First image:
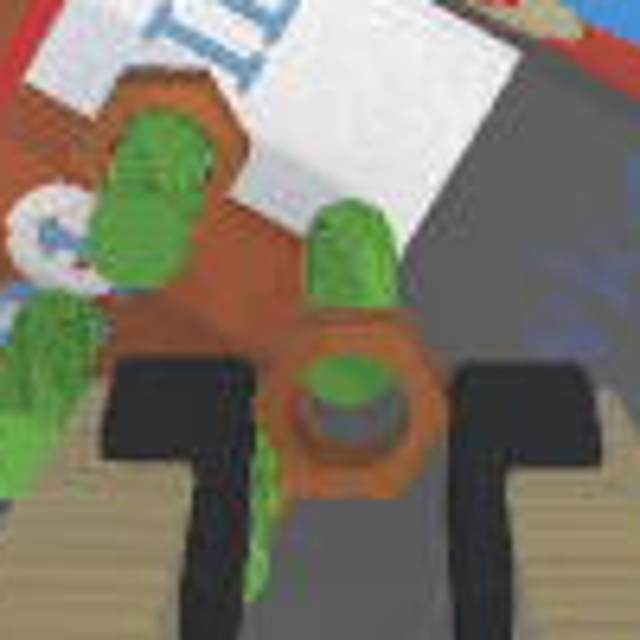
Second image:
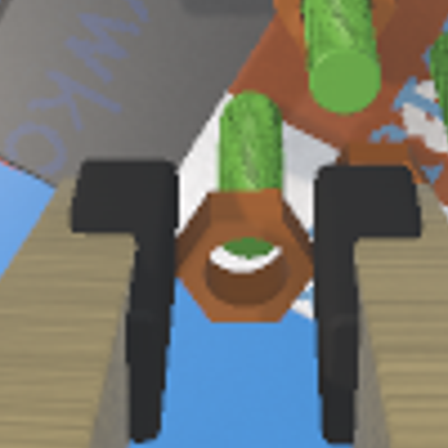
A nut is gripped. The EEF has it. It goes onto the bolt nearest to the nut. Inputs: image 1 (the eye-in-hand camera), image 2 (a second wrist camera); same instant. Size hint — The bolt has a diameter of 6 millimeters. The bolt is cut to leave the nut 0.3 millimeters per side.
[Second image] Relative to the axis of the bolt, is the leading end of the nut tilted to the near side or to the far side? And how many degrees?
6° to the near side
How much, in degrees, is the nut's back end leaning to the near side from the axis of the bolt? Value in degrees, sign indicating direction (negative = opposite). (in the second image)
-6
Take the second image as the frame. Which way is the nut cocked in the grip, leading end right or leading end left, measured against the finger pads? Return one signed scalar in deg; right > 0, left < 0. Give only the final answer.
-4
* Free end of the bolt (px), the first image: (346, 359)
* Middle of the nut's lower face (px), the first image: (355, 388)
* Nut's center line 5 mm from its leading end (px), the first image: (348, 412)
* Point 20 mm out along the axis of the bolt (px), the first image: (342, 498)
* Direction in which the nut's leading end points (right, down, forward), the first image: [0.08, -0.06, 1.00]
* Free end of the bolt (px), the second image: (249, 229)
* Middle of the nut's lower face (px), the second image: (243, 237)
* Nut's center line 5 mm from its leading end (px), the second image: (246, 272)
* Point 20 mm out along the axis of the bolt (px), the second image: (247, 354)
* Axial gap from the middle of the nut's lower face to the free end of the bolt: 2.8 mm
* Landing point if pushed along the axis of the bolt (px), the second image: (243, 222)
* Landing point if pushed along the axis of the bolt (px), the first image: (355, 370)
